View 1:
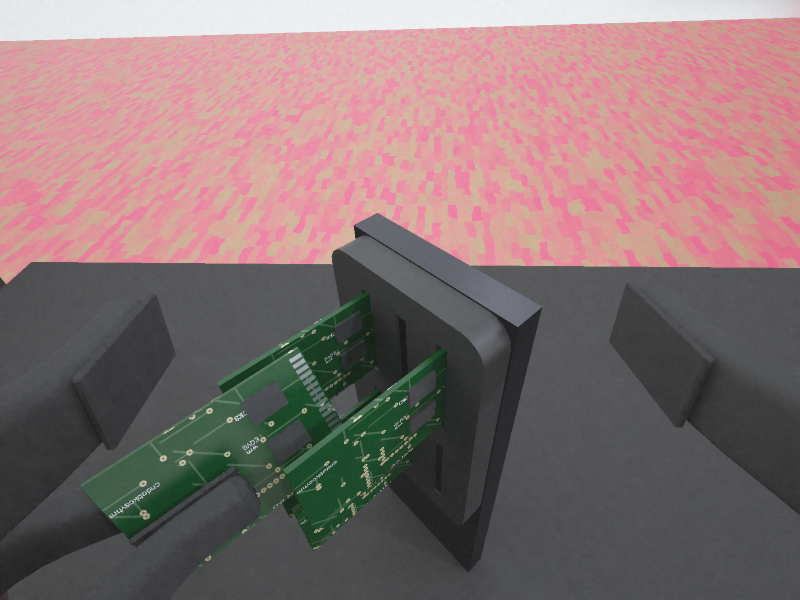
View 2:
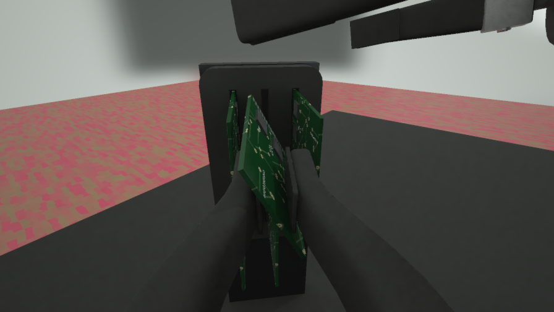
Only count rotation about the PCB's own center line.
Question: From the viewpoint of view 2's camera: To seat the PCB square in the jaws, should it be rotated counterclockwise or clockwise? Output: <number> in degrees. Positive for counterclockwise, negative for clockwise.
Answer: -27.1
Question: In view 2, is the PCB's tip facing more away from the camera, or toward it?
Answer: Away
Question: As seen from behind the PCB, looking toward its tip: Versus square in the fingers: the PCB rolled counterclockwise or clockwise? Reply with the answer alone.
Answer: Counterclockwise
